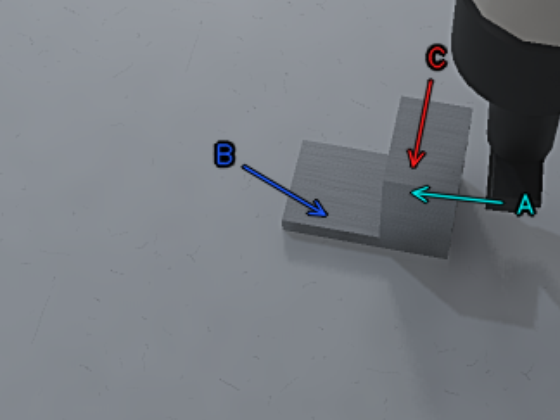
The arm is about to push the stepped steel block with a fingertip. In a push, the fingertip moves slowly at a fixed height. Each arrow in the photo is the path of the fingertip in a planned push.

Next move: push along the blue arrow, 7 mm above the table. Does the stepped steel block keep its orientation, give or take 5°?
No

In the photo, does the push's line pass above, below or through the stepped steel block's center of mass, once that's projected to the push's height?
Below it

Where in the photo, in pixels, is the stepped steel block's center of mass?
[408, 181]

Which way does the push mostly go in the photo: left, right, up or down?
right

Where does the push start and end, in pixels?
From [244, 166] to [324, 214]
